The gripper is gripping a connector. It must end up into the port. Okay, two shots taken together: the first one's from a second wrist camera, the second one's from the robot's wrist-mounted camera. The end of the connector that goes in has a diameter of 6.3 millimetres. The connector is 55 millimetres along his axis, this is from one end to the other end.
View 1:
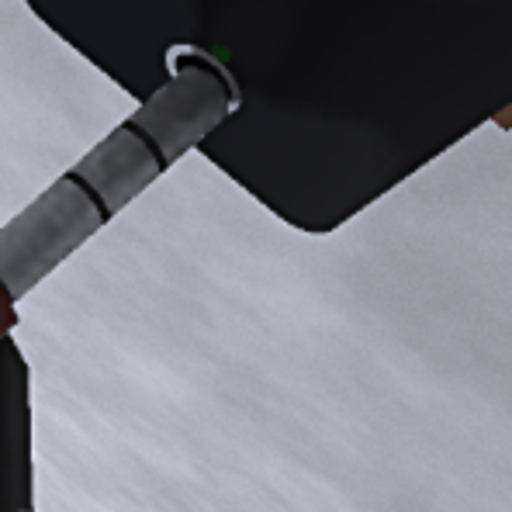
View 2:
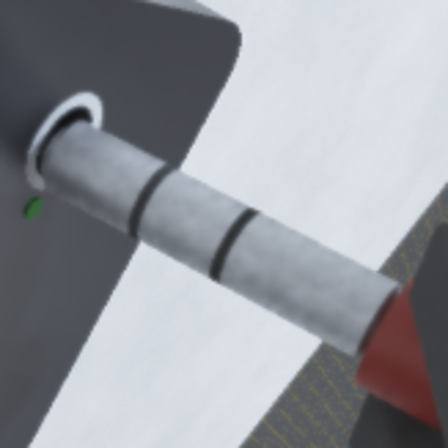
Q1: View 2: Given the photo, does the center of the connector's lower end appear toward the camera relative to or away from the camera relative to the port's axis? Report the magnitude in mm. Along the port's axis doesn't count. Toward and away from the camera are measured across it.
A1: Toward, 1.0 mm
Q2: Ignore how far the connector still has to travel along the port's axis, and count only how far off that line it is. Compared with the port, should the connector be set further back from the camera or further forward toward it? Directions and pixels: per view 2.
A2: Further back
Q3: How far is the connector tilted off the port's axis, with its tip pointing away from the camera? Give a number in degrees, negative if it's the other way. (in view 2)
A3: -6
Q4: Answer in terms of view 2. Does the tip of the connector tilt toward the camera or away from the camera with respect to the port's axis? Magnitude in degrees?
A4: Toward, 6 degrees
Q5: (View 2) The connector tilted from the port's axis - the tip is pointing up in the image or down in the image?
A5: Down
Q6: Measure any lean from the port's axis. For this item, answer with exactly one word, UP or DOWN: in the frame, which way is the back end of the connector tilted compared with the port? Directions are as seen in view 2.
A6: UP
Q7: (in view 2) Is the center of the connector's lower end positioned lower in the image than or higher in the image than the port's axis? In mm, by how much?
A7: Lower, 1.0 mm
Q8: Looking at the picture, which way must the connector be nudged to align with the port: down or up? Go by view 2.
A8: Up
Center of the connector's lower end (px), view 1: (211, 86)
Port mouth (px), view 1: (203, 78)
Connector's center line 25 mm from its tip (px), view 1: (23, 252)
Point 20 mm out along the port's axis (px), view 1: (75, 225)
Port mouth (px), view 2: (64, 141)
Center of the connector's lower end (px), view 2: (57, 151)
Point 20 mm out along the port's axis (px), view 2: (256, 270)
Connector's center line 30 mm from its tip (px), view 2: (389, 327)
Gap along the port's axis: 0.5 mm
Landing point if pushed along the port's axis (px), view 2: (52, 148)
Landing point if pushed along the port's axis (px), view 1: (214, 83)
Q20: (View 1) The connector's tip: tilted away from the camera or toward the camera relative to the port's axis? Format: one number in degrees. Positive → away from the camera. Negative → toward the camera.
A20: -4
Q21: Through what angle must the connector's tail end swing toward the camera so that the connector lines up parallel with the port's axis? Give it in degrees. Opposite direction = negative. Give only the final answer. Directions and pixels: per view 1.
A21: +4
